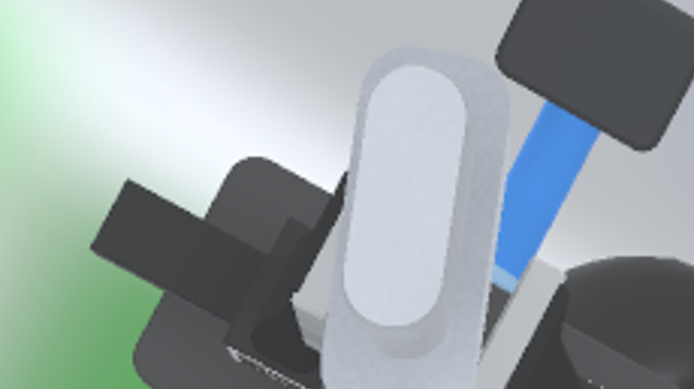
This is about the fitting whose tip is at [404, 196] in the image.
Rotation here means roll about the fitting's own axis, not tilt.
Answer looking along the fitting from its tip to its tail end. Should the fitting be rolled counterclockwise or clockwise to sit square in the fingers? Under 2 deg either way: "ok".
Clockwise
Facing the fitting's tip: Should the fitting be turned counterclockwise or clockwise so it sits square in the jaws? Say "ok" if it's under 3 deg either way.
Clockwise
